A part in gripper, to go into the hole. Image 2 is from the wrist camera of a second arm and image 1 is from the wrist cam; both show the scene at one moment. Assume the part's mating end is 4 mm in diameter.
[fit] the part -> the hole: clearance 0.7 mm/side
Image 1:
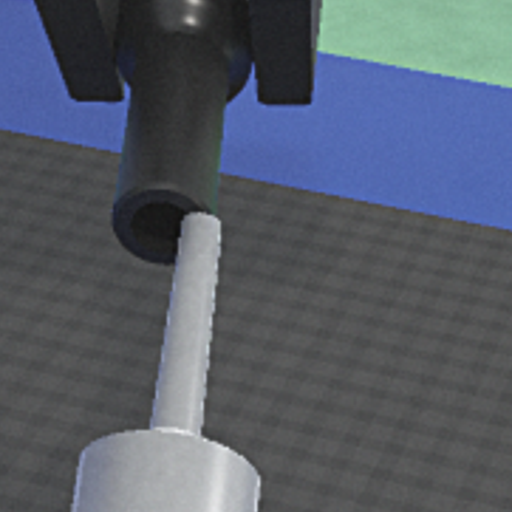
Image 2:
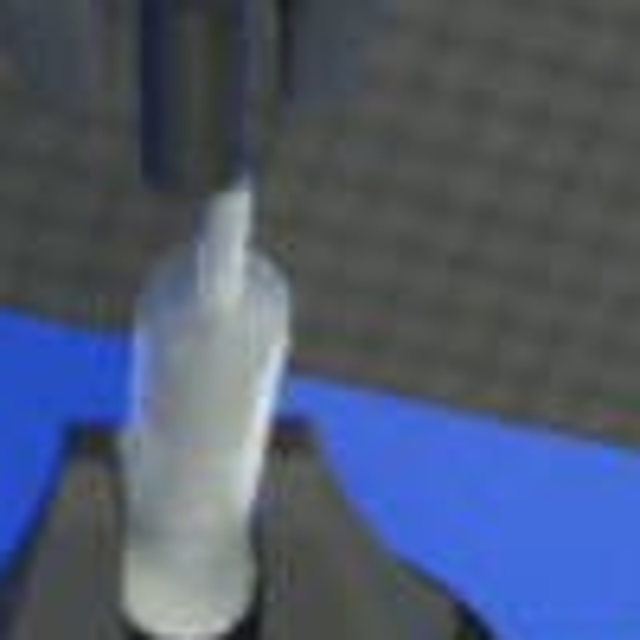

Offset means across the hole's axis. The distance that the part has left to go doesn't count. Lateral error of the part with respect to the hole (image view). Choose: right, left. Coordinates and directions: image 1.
Right
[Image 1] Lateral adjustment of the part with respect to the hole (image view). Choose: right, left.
Left
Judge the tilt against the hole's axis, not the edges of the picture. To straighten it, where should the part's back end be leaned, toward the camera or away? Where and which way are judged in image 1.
It should be leaned toward the camera.
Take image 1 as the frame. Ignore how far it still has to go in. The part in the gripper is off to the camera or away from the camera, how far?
To the camera, 1.3 mm.
